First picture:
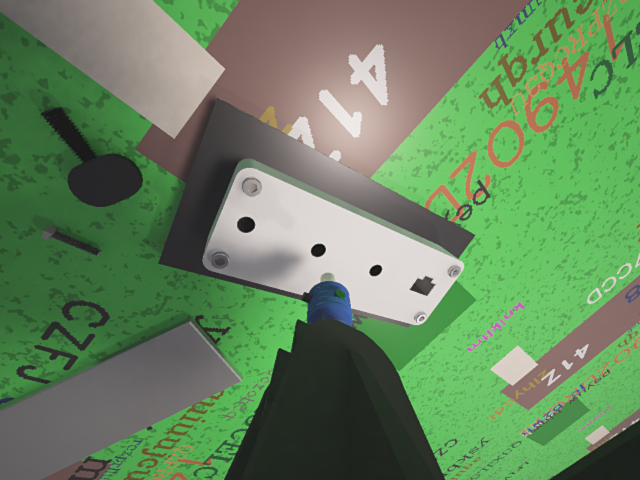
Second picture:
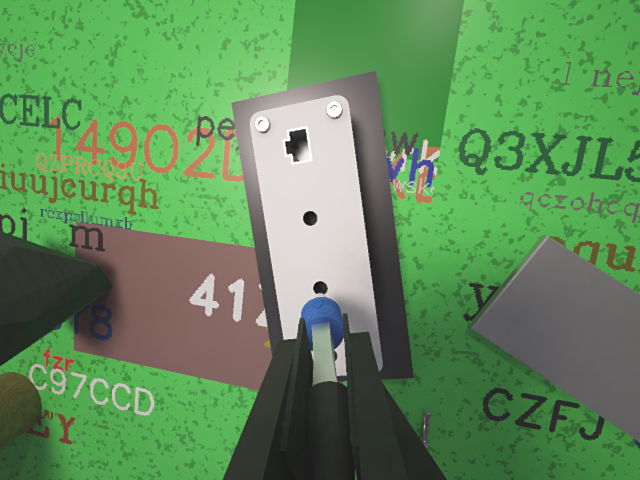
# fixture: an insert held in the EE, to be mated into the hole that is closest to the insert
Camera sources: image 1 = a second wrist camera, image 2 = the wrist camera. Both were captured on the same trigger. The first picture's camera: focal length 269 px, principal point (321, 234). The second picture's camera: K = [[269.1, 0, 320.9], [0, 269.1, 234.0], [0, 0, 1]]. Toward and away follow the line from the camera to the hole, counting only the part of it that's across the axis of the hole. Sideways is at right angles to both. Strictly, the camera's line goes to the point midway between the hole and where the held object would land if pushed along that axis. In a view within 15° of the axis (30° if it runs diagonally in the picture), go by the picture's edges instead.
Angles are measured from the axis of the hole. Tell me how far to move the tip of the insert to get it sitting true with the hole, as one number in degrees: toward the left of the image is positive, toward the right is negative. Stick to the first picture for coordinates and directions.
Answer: 14.6°

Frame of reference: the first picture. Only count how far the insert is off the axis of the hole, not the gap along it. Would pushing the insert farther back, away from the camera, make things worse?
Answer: Yes

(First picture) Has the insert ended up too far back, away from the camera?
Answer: Yes

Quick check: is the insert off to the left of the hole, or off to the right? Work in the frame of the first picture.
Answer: It's off to the left.

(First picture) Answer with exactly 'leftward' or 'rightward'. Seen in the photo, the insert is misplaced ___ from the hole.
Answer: leftward

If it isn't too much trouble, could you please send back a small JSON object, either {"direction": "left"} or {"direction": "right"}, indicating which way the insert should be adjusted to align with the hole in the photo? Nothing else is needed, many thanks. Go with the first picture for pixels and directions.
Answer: {"direction": "right"}
